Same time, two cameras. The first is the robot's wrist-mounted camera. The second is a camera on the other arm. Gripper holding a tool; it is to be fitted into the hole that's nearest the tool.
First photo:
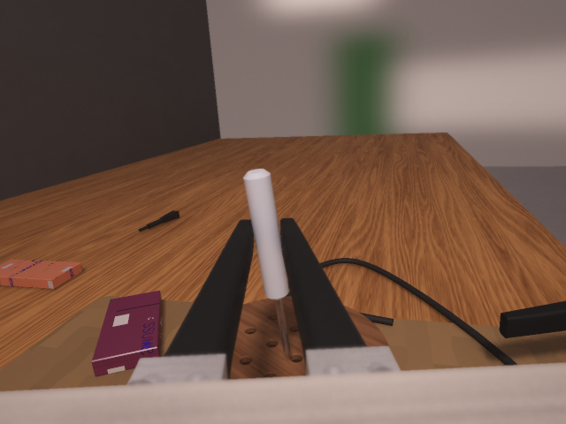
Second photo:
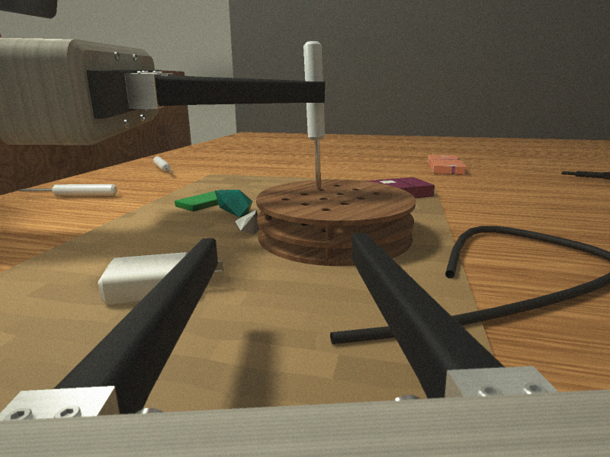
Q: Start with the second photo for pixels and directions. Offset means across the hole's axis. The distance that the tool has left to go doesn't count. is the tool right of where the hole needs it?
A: no
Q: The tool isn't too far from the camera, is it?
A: Yes, it is.
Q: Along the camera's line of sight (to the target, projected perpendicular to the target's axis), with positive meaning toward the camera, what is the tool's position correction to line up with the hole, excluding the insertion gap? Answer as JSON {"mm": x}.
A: {"mm": 4.0}
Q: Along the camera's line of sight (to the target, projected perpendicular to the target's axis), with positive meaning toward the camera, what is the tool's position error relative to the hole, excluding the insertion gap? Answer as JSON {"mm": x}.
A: {"mm": -4.0}
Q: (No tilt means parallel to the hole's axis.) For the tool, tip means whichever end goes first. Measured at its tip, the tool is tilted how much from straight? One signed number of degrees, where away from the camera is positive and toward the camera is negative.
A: -4.7°
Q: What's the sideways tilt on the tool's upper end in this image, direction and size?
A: Left, 2.8°
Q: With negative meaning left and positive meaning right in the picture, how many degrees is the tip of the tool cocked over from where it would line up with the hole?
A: 2.8°
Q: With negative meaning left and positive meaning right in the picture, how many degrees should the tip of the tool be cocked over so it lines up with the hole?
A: -2.8°
